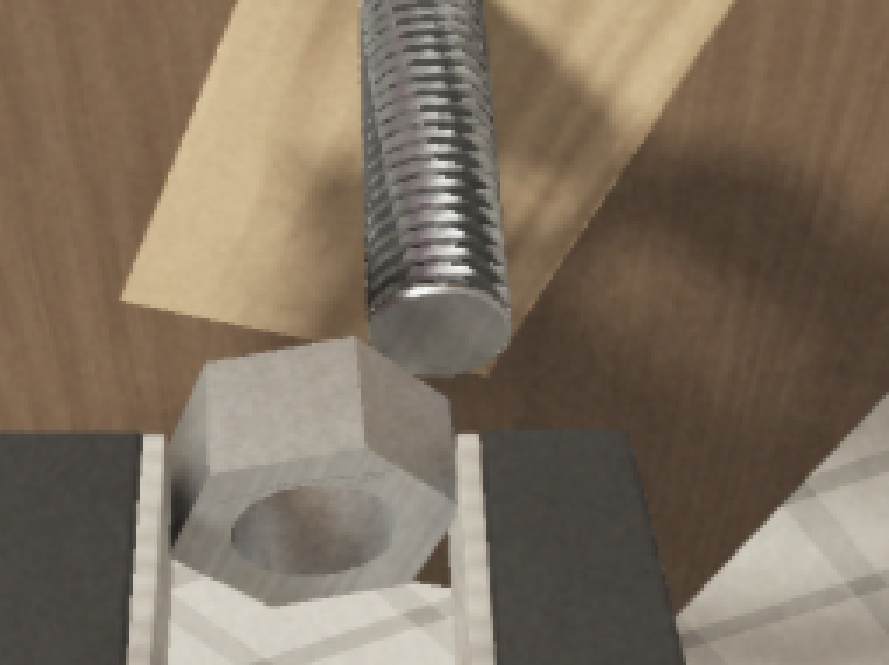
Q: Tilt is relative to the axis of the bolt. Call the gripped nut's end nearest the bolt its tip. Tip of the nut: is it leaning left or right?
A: Left.
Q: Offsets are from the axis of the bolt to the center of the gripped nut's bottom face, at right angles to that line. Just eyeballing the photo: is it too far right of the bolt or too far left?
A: It's too far left.
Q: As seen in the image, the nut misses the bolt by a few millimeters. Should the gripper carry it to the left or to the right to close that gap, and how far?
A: To the right, 9 mm
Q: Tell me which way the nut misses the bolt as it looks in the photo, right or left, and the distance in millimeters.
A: Left, 9 millimeters
